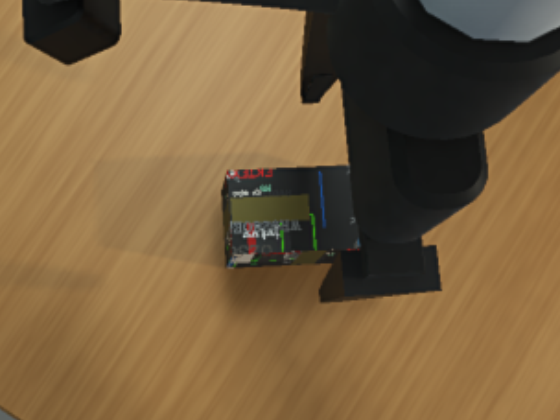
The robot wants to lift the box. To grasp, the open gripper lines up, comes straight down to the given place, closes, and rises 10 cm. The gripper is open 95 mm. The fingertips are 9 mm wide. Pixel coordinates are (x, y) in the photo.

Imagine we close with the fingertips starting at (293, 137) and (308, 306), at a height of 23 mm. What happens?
It's held firmly, and lifts cleanly.
